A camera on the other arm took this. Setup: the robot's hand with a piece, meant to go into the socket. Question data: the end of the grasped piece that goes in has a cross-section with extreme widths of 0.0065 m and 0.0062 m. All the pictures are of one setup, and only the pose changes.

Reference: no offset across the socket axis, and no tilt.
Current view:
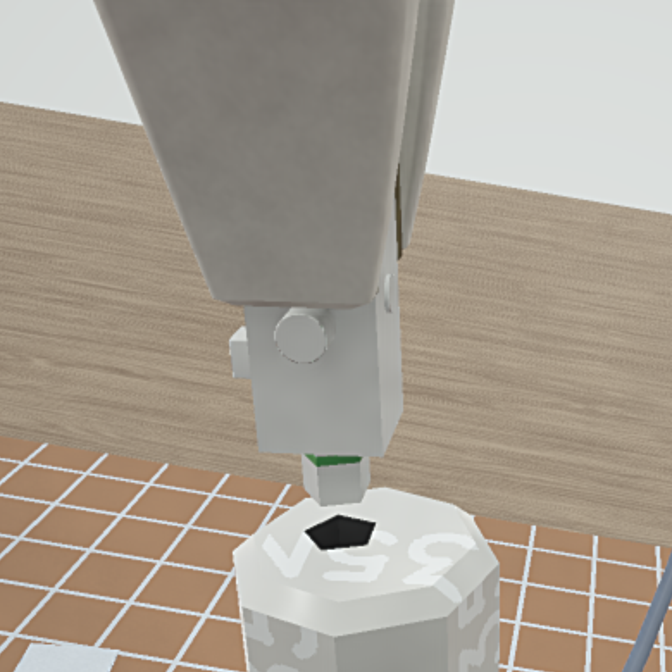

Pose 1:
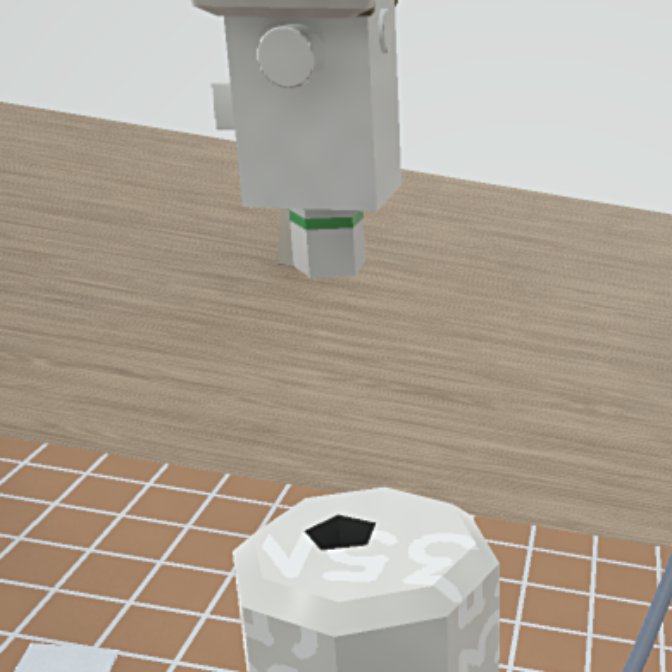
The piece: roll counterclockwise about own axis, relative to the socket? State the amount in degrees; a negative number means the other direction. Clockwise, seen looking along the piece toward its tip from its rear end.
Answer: -1.1
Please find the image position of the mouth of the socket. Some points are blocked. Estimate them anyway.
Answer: x=341, y=532
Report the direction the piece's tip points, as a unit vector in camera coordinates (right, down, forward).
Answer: [-0.01, 0.91, 0.42]

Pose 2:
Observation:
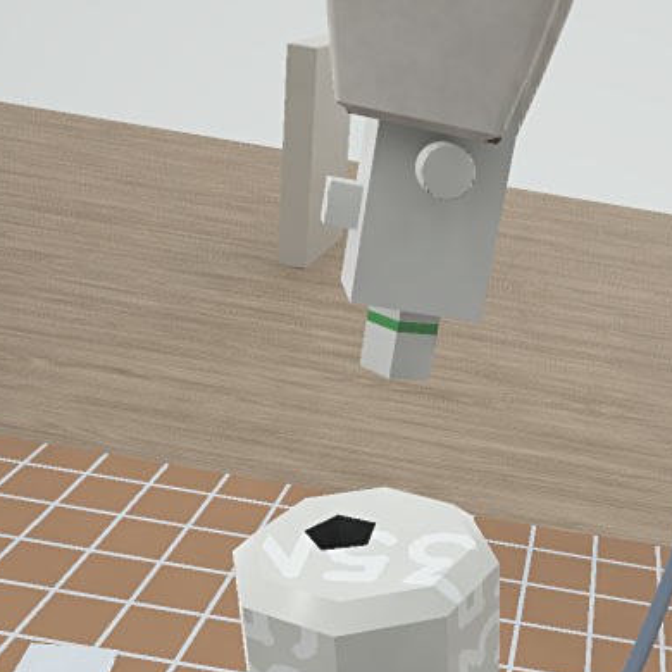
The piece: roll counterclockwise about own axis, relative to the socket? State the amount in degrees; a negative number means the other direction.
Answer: 16.5
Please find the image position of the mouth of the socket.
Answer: x=341, y=532
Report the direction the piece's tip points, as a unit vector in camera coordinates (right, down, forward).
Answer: [-0.20, 0.94, 0.27]

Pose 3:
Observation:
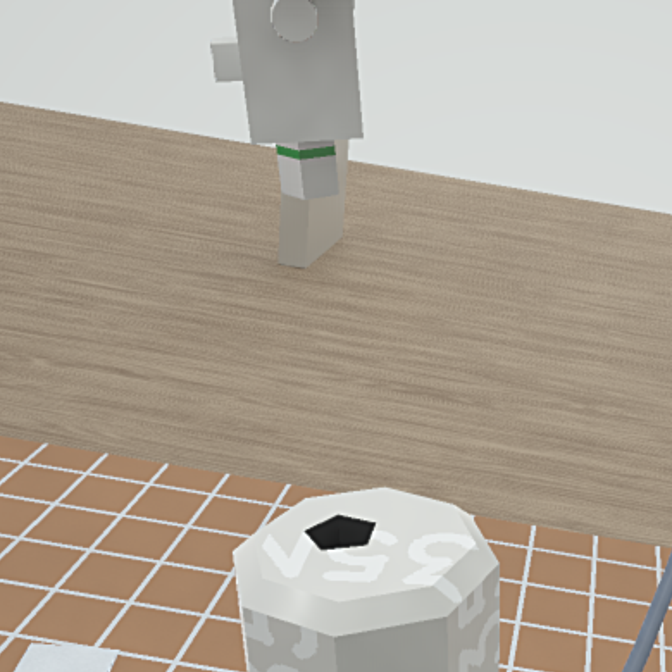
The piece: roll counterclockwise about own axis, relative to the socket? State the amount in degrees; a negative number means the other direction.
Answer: 15.3
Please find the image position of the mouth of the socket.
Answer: x=341, y=532
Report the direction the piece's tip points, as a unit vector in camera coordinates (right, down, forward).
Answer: [0.01, 0.88, 0.47]
